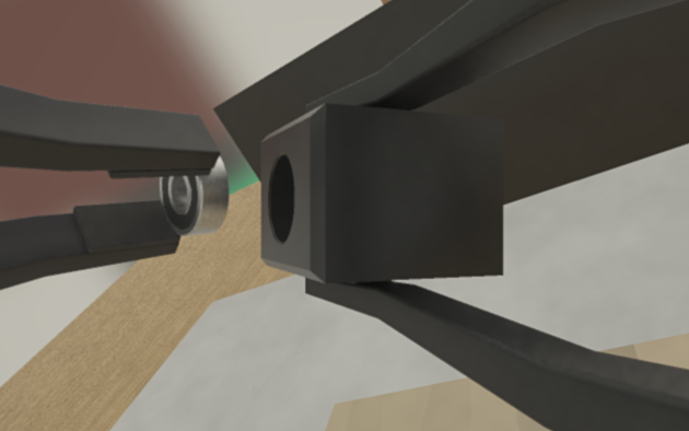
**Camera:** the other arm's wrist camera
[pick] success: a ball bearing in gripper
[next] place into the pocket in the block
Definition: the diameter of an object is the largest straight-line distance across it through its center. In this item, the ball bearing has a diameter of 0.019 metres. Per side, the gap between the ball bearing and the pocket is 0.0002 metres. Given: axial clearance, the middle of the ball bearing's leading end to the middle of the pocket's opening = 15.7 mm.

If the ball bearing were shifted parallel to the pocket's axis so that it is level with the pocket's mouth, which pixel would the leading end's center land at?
(275, 191)
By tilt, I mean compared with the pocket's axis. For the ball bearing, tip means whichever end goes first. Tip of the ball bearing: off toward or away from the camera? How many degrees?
Away, 20°
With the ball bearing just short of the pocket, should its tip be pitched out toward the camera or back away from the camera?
Out toward the camera
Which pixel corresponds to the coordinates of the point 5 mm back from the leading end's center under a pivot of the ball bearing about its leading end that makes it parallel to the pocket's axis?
(182, 189)
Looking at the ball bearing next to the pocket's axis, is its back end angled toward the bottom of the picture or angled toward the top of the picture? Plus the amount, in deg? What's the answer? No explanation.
4° down
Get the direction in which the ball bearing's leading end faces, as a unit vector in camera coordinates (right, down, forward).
[0.75, -0.10, 0.66]
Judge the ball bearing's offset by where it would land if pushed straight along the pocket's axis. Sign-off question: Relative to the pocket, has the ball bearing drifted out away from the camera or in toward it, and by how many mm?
Out away from the camera, 3.9 mm
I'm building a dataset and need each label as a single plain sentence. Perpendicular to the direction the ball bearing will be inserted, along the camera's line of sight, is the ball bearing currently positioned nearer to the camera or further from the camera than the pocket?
It is positioned further from the camera.
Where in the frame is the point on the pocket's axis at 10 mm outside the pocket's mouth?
(235, 197)
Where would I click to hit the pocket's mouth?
(280, 198)
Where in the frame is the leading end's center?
(205, 189)
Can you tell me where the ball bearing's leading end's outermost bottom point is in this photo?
(208, 233)
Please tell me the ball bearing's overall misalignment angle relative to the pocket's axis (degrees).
21
